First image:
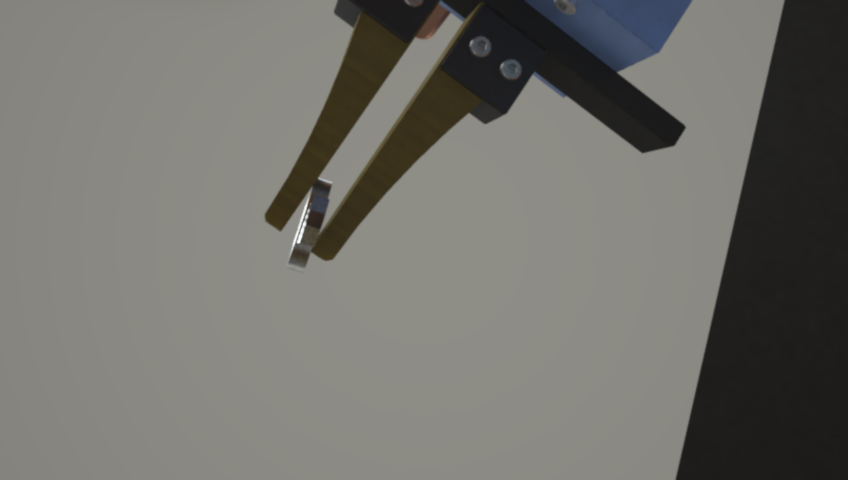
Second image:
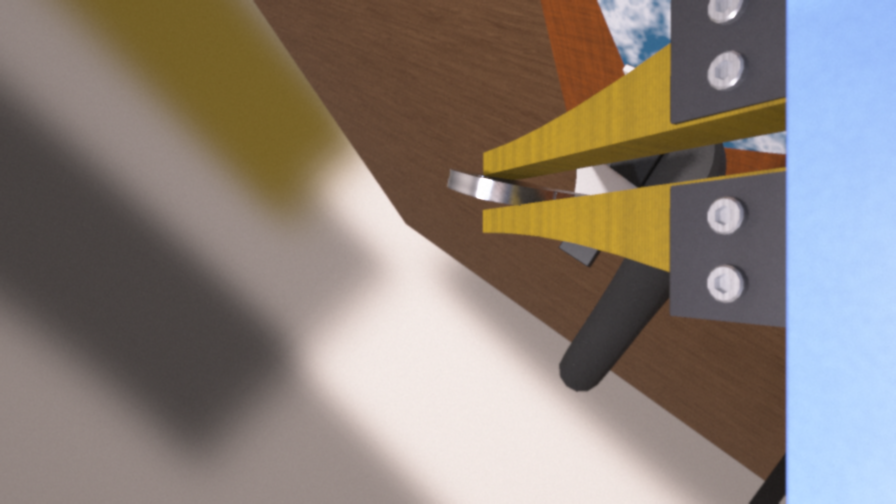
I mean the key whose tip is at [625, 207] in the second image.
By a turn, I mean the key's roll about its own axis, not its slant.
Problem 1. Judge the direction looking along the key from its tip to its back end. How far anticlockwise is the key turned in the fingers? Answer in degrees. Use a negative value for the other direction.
16
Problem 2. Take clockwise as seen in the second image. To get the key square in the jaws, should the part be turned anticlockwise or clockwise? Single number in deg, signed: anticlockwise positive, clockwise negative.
16
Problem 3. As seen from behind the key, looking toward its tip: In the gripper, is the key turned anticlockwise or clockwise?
Clockwise
